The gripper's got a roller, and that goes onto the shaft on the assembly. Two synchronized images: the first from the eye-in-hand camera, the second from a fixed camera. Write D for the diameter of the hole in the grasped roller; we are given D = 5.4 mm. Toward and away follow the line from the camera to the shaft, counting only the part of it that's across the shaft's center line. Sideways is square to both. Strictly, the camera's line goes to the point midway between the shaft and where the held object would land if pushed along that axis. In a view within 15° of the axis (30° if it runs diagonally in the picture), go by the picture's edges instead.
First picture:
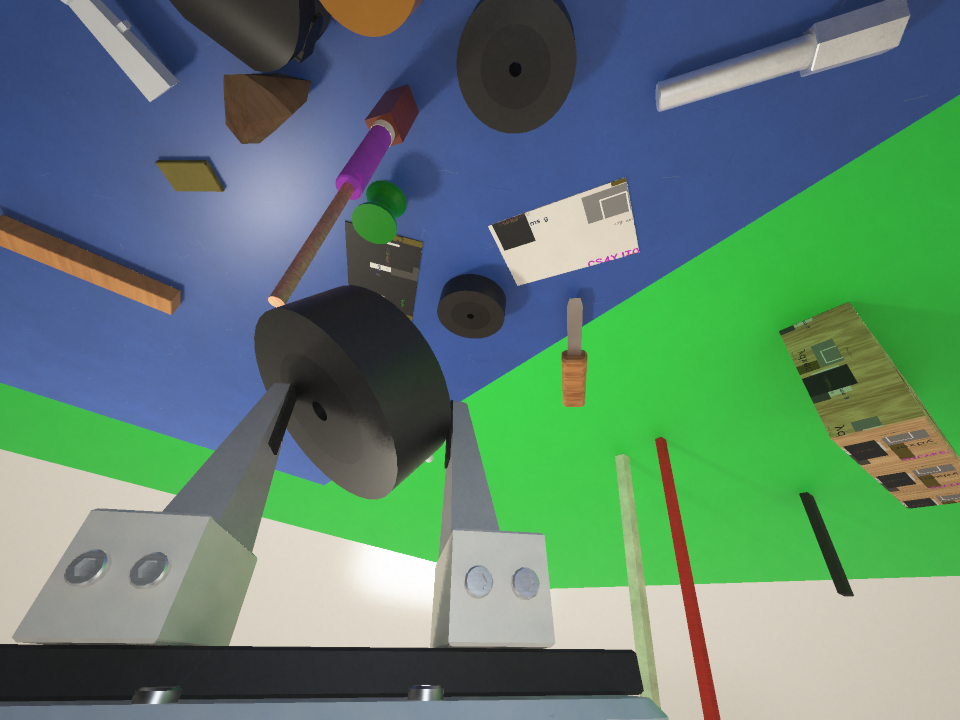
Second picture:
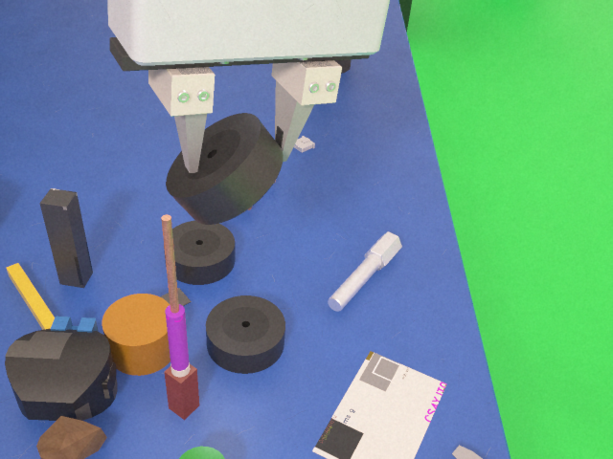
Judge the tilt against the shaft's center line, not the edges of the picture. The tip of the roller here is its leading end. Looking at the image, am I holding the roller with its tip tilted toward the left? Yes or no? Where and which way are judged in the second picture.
No
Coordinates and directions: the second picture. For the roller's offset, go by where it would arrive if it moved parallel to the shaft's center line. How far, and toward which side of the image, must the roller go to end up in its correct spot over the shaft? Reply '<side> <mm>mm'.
left 33.0mm
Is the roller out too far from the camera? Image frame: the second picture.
Yes
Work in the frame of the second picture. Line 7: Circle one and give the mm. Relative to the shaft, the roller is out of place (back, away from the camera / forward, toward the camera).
Back, away from the camera, 6.0 mm
